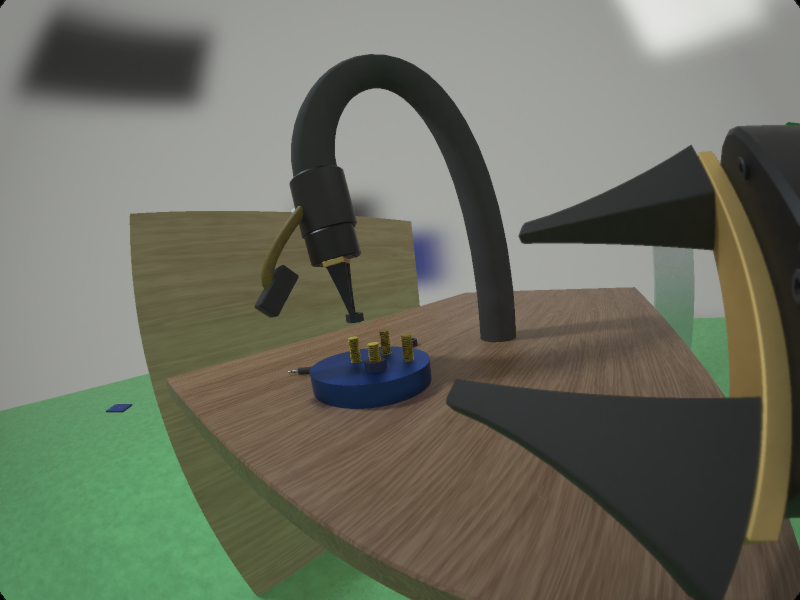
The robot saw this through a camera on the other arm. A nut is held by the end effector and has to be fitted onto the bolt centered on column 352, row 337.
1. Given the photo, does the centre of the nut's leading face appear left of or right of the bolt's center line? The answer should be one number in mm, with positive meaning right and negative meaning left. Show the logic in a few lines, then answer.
Bottom at (355, 321), bolt at (352, 337)
Gap along the axis ≈ 10.6 mm
Pushed straight on, it lands at (356, 329)
Its miss has a component of 4.3 px right
Scale that way ≈ 0.84 px/mm
Offset = 4.3 / 0.84 = 5.1 mm
=> 5.1
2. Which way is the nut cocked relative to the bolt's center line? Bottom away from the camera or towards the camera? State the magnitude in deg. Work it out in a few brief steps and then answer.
If it were straight, the nut would be seen about 81° from end-on
It's seen about 81° from end-on
Its back end leans 81 - 81 = 0°
=> 0 degrees
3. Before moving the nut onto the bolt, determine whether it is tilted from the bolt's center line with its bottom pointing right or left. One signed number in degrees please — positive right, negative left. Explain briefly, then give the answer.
Bottom at (355, 321)
10 mm back along its center line: (354, 313)
If it were straight, that would be at (354, 313)
The difference has a component of 0.0 px left
At about 0.8 px/mm, that's 0.0 / 0.8 = 0.0 mm
Its back end leans asin(0.0 / 10) = 0° that way
=> 0
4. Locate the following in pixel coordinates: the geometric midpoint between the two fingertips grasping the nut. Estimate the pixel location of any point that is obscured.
(353, 316)
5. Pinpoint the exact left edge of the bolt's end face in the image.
(347, 338)
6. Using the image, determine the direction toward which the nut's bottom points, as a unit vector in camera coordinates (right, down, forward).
[0.10, 0.99, 0.10]
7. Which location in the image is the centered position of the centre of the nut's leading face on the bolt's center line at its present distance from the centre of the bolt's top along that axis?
(351, 328)
